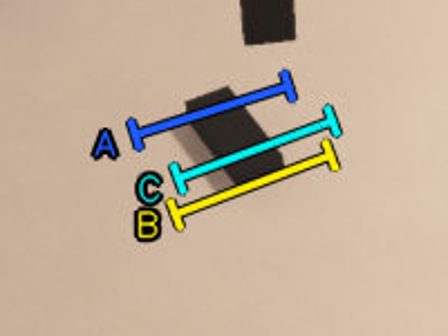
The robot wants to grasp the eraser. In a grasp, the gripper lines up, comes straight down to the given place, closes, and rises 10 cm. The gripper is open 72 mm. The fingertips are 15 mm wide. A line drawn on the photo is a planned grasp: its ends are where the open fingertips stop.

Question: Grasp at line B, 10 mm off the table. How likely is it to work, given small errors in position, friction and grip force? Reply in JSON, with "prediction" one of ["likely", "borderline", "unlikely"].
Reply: {"prediction": "unlikely"}
